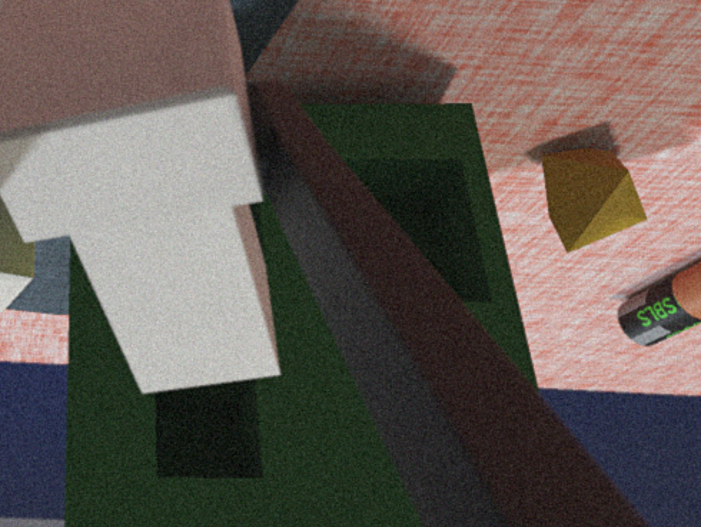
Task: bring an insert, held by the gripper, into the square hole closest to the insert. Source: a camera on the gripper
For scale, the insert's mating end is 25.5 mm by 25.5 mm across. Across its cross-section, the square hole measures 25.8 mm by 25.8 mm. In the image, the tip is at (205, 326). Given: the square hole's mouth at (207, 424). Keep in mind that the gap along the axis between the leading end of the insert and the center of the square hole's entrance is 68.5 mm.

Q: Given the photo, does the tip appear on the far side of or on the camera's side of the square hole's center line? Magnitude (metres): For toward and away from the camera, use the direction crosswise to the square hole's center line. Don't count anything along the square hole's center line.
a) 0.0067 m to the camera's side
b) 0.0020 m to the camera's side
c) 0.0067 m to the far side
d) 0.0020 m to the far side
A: b
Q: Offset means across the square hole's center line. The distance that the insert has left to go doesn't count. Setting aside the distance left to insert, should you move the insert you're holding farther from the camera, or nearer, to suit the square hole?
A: Farther
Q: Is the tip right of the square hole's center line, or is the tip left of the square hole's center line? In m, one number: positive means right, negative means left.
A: -0.0056
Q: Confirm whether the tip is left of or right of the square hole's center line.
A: Left
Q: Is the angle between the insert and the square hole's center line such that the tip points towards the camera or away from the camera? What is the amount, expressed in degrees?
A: Towards, 10.2°
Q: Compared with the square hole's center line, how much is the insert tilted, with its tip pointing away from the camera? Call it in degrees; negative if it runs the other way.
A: -10.2
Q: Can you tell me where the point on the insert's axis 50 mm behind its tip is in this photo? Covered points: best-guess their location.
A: (140, 144)
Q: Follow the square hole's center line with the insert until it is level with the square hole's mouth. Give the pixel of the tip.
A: (183, 425)
